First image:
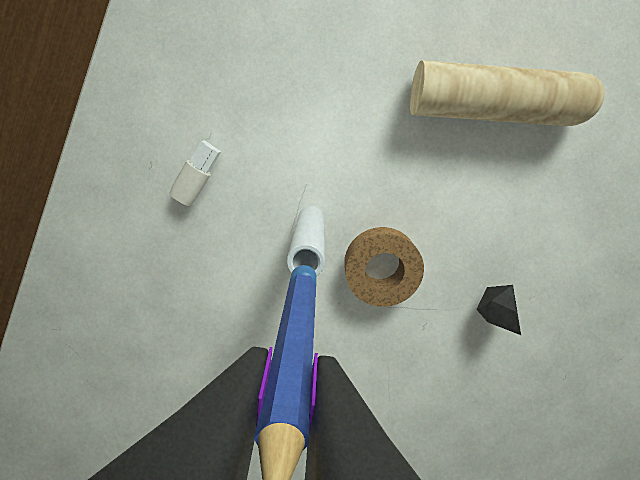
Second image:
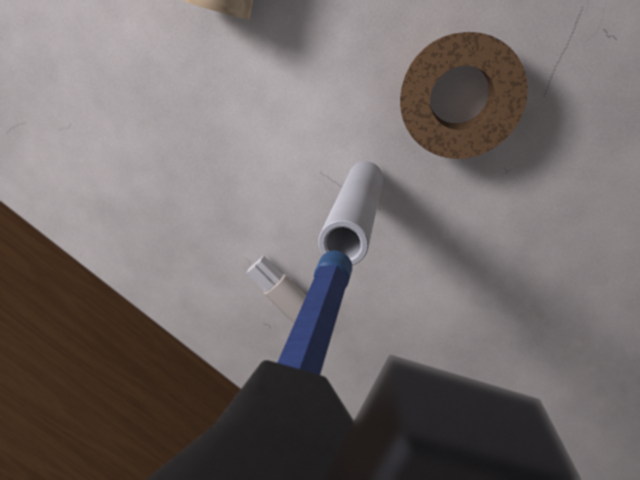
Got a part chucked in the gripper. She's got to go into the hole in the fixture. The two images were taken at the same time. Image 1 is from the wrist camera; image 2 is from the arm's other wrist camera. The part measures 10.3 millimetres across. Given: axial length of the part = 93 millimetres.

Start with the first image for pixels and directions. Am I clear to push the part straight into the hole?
Yes. It's lined up and straight, so guide it straight in.
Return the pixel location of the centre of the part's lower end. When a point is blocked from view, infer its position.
(303, 276)
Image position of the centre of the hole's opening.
(305, 262)
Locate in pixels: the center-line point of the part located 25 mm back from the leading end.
(299, 305)
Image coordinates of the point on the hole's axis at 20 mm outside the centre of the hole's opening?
(303, 281)
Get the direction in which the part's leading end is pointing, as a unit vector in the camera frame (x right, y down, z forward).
[0.01, -0.29, 0.96]
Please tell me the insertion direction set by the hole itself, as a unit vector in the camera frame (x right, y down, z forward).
[0.01, -0.30, 0.95]
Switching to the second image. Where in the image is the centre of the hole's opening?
(343, 244)
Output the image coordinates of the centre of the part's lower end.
(336, 264)
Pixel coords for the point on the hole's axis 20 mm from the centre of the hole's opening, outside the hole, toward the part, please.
(333, 271)
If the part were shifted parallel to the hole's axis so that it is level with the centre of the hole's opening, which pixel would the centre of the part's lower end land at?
(343, 244)
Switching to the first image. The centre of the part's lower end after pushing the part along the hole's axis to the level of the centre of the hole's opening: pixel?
(305, 262)
